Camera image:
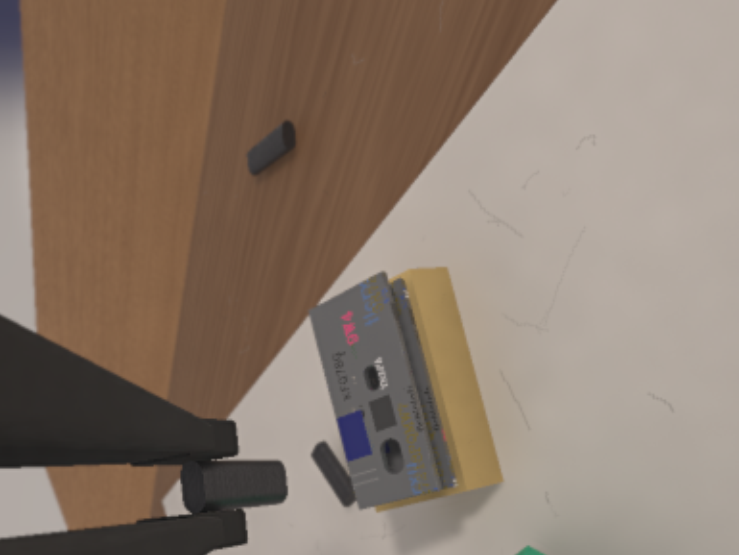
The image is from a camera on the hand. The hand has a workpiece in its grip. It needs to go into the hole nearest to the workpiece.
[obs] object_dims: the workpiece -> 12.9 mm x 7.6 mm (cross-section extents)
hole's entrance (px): [392, 456]
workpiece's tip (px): [275, 482]
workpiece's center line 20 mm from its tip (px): [232, 484]
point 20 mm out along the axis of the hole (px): [365, 459]
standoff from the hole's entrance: 64.3 mm
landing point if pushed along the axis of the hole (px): [379, 467]
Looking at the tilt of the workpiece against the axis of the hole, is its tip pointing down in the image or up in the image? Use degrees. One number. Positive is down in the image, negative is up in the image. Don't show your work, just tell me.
3
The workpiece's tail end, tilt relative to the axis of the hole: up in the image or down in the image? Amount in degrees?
up, 3°
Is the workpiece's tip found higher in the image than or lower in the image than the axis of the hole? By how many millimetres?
lower, 3.3 mm
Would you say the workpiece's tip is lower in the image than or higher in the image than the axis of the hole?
lower
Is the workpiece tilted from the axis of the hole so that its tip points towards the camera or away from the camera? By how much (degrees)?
away, 1°
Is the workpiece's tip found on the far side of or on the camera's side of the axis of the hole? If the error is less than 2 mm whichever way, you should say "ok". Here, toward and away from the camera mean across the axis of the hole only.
far side
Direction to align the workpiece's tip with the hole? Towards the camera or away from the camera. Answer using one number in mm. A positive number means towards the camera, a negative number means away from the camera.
5.4
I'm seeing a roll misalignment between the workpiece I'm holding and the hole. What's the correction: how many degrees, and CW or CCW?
8° CCW
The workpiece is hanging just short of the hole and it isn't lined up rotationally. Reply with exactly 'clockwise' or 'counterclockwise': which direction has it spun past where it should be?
clockwise
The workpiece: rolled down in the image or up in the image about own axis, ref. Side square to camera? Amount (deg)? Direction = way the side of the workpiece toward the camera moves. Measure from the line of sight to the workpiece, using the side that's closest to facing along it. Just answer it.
up, 3°
